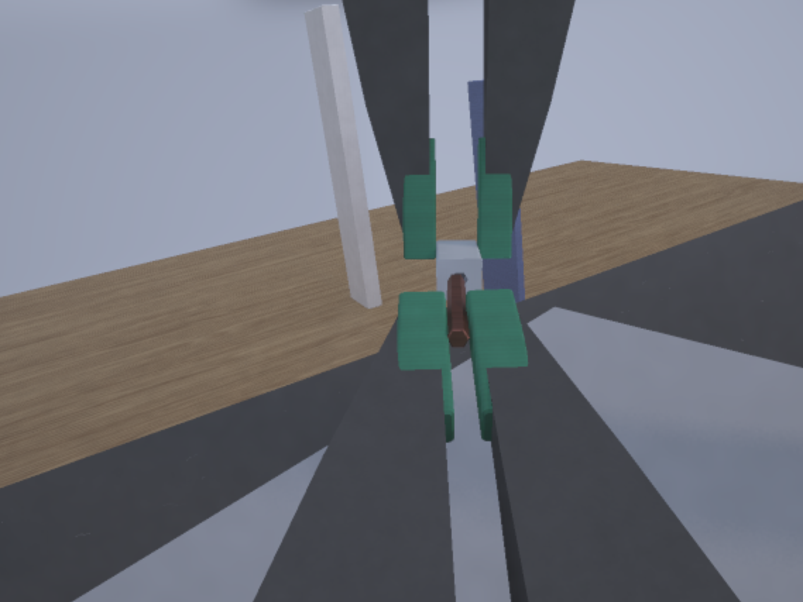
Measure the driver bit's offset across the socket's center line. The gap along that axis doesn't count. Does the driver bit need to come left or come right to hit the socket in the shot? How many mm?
Right, 1 mm

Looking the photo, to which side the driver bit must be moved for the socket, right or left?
Right

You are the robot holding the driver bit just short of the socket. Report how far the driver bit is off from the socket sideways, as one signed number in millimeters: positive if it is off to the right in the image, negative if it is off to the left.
-1 mm

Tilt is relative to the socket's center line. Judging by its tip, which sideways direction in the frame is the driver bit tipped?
Right

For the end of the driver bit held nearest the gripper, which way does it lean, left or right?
left

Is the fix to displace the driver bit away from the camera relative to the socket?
Yes
